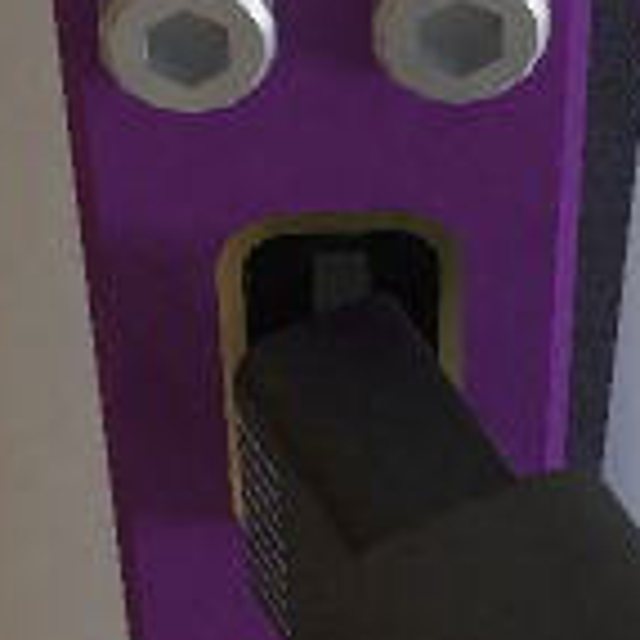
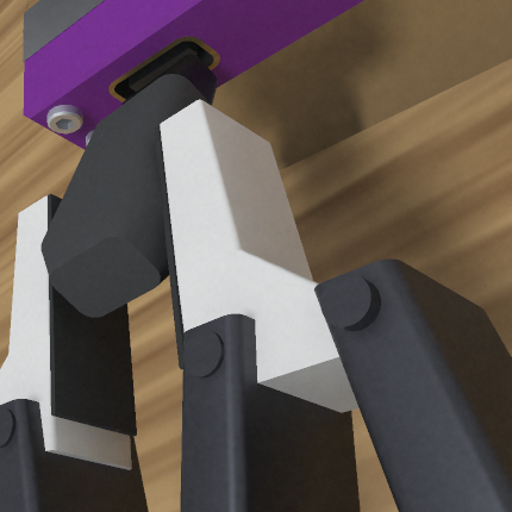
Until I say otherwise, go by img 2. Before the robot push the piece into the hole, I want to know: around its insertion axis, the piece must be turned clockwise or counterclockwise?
Clockwise
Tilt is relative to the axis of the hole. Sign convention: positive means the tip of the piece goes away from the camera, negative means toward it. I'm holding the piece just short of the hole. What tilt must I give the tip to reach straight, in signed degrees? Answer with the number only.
-24
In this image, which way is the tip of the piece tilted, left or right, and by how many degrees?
Right, 12 degrees
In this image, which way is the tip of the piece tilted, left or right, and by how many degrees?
Right, 12 degrees
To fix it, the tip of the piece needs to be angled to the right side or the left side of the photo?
It needs to be angled to the left side.
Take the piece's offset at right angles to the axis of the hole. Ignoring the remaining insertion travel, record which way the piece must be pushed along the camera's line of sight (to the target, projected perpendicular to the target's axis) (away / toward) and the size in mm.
Toward, 0.9 mm
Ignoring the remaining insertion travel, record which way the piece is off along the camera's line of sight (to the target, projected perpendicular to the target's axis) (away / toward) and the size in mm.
Away, 0.9 mm
